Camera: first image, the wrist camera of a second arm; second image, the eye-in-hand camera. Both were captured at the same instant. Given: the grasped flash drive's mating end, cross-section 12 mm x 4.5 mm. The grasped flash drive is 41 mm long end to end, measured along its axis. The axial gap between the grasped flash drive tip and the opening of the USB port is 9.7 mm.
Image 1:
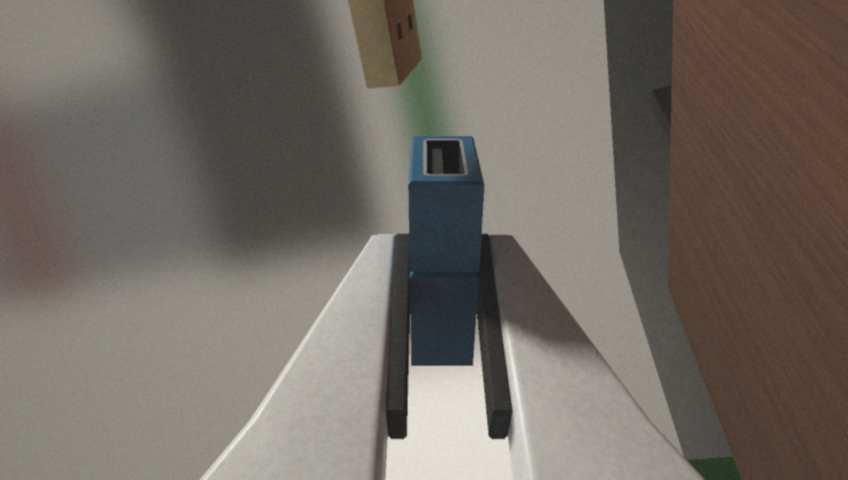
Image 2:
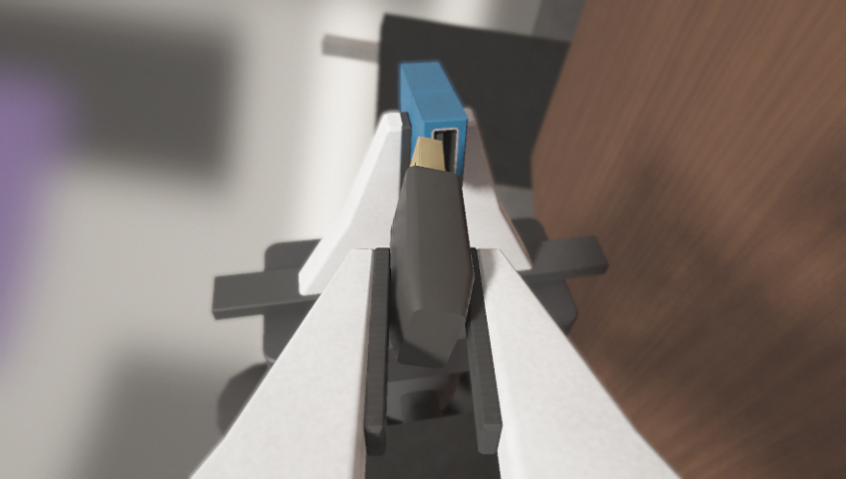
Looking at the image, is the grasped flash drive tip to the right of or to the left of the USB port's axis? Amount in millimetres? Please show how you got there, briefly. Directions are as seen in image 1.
Tip at (396, 74), USB port at (444, 156)
Gap along the axis ≈ 9.7 mm
Pushed straight in, it lands at (398, 144)
Its miss has a component of 46.0 px left
Scale that way ≈ 7.29 px/mm
Offset = 46.0 / 7.29 = 6.3 mm
So: Left, 6.3 mm
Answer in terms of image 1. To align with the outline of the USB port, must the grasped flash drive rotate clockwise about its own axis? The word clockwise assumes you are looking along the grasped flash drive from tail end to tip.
No
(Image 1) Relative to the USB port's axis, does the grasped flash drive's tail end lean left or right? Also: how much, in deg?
Left, 9 degrees
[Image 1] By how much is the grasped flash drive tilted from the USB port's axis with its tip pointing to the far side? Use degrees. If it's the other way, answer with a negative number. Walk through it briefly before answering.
If it were straight, the grasped flash drive would be seen about 77° from end-on
It's seen about 76° from end-on
Its tail end leans 77 - 76 = 1° to the near side, so its tip points to the far side
So: 1
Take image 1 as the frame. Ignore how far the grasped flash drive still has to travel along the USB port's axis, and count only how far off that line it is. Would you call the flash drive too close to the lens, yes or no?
No
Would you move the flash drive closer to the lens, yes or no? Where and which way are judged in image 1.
Yes
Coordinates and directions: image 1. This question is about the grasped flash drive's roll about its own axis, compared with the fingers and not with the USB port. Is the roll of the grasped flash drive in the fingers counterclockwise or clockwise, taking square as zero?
Clockwise
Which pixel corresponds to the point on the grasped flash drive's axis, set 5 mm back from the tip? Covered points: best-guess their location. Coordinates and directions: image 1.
(389, 34)
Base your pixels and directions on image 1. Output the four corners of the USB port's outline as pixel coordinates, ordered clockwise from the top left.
(426, 140), (459, 140), (465, 174), (426, 174)
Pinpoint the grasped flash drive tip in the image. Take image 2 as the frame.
(422, 165)
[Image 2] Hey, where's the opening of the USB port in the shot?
(444, 156)
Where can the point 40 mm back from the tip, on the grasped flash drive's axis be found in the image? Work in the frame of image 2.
(429, 336)
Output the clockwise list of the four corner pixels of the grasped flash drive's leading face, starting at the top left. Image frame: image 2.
(418, 135), (442, 140), (426, 193), (403, 189)
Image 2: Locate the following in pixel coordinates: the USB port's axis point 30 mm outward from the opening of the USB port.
(482, 250)
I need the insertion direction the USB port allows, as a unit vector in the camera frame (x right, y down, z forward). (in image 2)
[-0.18, -0.63, 0.76]
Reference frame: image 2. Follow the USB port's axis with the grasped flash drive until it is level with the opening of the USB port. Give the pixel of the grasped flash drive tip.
(413, 140)
